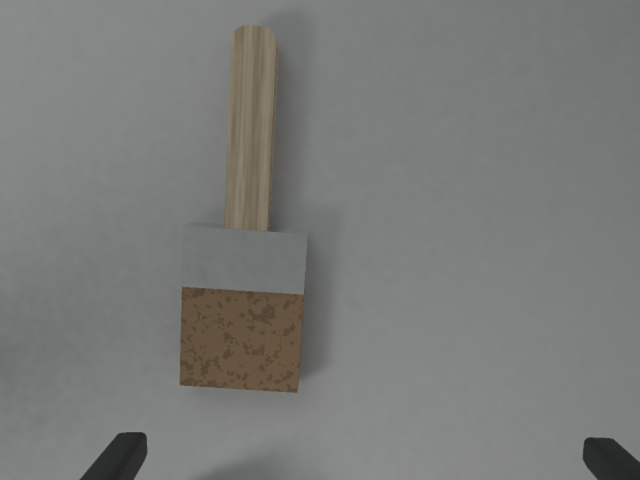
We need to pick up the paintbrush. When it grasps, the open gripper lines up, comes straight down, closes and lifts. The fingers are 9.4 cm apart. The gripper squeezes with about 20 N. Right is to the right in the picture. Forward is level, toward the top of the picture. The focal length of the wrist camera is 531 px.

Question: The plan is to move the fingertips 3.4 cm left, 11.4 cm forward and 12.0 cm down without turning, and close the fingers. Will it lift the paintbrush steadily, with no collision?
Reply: No.
